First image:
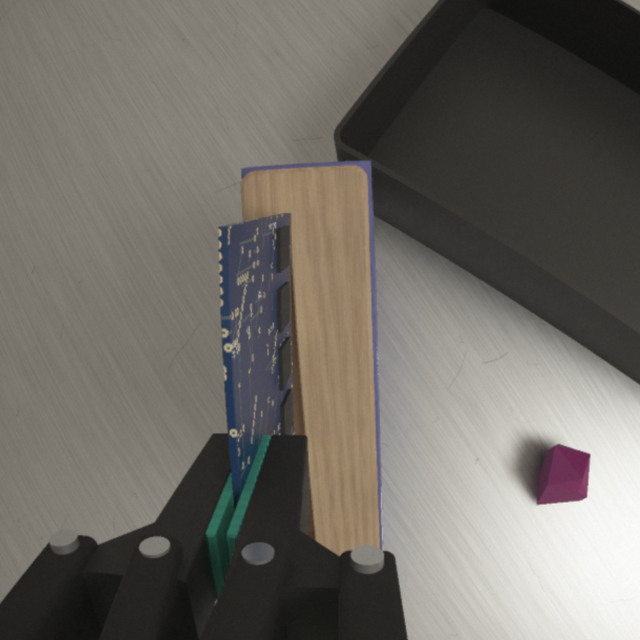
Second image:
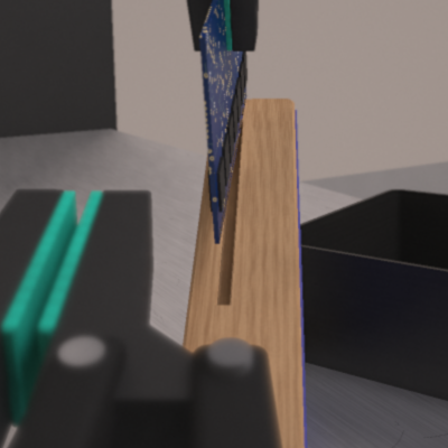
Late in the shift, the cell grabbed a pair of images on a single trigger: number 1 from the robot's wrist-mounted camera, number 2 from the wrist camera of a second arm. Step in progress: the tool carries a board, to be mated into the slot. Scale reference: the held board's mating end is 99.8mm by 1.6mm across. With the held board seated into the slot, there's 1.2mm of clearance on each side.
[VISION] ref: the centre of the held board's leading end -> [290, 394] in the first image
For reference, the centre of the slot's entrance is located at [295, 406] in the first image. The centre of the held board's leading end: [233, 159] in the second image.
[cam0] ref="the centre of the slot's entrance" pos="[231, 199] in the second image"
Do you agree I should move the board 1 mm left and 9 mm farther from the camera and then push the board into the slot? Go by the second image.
Not yet. That move goes the wrong way. Tilt the board's tail end 4.7° closer to the camera, pivoting on its leading end. Twist it 2.6° counterclockwise, as seen from its tail end. Move the board 1 mm left and 9 mm closer to the camera. Then push it straight in.
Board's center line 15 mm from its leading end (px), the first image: [282, 413]
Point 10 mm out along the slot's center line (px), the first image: [291, 420]
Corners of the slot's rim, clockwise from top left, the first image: [275, 238], [289, 237], [315, 540], [303, 541]
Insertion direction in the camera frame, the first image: [-0.02, -0.39, 0.92]
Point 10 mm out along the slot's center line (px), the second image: [230, 177]
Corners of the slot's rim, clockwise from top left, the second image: [233, 122], [242, 121], [229, 302], [216, 303]
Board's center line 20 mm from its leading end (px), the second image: [230, 110]
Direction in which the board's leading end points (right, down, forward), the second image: [0.03, 0.87, 0.49]
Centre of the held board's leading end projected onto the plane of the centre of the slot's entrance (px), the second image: [234, 184]
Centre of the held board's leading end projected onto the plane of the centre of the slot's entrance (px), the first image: [295, 379]

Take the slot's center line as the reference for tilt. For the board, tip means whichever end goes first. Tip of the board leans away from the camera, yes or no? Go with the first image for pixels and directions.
Yes

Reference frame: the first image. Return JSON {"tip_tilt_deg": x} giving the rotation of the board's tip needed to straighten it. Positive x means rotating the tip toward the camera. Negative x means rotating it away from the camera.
{"tip_tilt_deg": 4.4}

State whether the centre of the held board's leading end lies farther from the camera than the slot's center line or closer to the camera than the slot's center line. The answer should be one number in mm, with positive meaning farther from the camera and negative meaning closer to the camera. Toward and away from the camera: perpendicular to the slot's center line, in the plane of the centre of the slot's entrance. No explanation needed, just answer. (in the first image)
-8

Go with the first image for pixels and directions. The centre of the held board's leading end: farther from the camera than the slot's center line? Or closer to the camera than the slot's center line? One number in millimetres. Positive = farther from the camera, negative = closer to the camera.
-8
